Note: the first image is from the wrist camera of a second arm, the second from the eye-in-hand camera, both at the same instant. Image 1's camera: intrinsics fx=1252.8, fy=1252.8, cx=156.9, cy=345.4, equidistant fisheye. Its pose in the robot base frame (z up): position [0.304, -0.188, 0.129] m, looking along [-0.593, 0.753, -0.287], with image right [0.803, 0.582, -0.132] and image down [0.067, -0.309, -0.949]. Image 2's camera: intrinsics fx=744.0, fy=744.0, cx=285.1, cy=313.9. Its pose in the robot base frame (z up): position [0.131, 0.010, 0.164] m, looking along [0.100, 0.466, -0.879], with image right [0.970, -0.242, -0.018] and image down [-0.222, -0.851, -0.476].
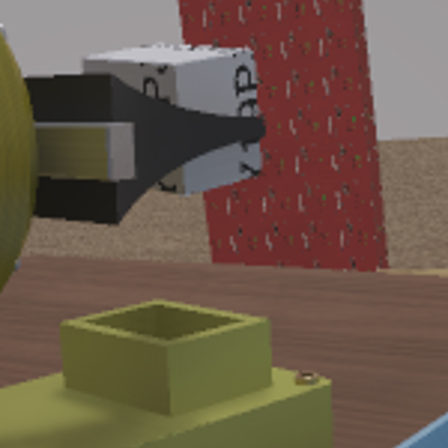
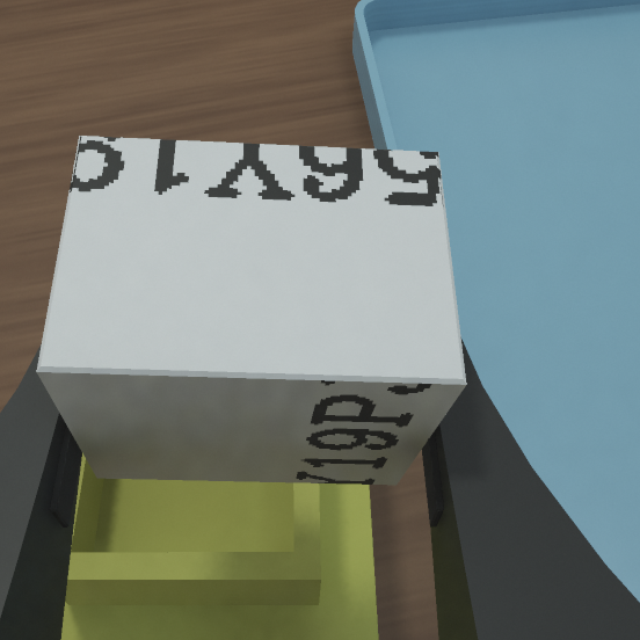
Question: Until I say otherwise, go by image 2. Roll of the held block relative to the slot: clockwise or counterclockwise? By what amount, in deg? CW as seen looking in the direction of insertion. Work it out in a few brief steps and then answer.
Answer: Across its leading end, its midline runs from (110, 380) to (389, 389)
Matched to the slot, that would run from (110, 380) to (389, 389)
So it's rolled about 0°
Answer: 0 degrees

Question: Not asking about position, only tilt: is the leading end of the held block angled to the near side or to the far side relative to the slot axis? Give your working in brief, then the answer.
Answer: If it were straight, the held block would be seen about 28° from end-on
It's seen about 23° from end-on
Its back end leans 28 - 23 = 5° to the near side, so its leading end points to the far side
Answer: far side

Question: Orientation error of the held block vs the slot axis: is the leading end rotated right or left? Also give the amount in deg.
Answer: left, 3 degrees

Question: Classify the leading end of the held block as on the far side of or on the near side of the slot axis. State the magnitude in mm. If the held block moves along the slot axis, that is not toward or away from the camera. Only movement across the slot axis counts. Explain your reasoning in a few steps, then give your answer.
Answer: Image 2: leading end at (251, 384), slot at (188, 475)
Image 1: leading end at (176, 176), slot at (162, 321)
Let g be the gap along the axis, d the offset away from image 2's camera, and s the offset to the right in image 2
s ≈ 11.2 mm
In image 2 it looks 7.3 mm out along the axis: 0.39 g + 0.92 d - 0.11 s = 7.3
In image 1 it looks 33.2 mm out along the axis: 0.98 g + 0.18 d - 0.13 s = 33.2
Solving: g = 36.5 mm, d = -6.2 mm
Answer: near side, 6.2 mm

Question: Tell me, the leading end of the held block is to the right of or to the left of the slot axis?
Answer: right

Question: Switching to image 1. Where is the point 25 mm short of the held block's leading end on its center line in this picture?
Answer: (167, 70)

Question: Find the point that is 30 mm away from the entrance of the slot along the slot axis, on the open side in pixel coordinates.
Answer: (154, 200)

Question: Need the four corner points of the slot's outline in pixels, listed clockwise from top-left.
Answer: (81, 321), (156, 304), (245, 320), (168, 340)

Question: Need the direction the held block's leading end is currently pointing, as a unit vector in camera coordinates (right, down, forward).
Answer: [0.08, 0.93, 0.35]

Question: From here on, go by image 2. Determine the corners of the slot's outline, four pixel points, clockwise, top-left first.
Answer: (94, 407), (293, 406), (293, 552), (70, 552)

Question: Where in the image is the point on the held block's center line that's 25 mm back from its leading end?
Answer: (256, 274)

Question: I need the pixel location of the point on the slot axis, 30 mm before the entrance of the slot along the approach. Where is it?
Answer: (158, 389)

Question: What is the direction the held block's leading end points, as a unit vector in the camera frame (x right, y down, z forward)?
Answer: [-0.06, 0.48, 0.88]

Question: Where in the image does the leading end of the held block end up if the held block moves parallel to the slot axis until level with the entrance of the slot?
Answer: (264, 492)

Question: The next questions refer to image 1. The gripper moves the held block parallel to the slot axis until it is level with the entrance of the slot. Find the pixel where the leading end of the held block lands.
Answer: (186, 329)

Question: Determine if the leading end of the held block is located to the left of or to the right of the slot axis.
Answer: right

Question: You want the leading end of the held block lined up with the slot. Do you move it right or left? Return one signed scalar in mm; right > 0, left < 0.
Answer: -5.6
